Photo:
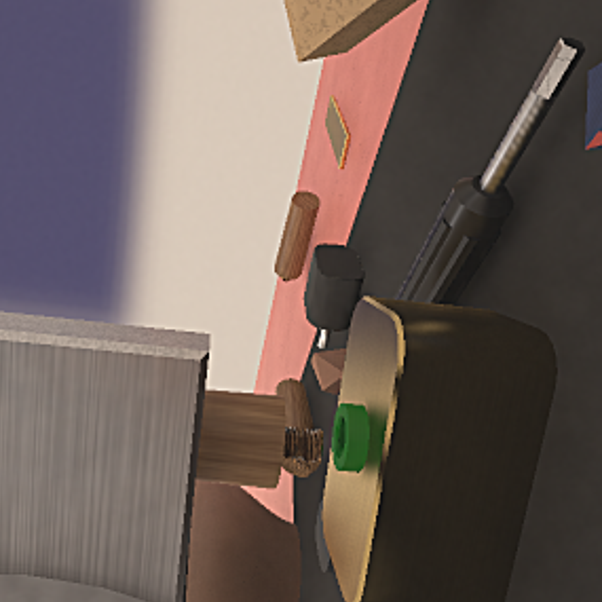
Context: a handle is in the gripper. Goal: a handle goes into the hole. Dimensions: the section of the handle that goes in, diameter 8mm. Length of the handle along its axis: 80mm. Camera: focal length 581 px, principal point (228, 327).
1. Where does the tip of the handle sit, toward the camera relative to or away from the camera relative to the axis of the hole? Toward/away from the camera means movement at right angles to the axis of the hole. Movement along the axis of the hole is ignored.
Away
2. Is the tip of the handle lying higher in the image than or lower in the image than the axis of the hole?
Lower
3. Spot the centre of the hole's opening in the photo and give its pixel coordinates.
(340, 436)
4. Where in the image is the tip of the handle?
(319, 445)
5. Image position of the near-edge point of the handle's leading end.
(323, 446)
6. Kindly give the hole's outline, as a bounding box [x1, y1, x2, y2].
[335, 418, 344, 454]
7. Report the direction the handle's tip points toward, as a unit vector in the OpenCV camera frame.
[0.99, 0.10, 0.04]
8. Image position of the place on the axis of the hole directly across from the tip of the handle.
(324, 434)
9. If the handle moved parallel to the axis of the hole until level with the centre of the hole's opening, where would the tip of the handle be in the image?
(335, 447)
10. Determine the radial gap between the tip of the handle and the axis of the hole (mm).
4.8 mm
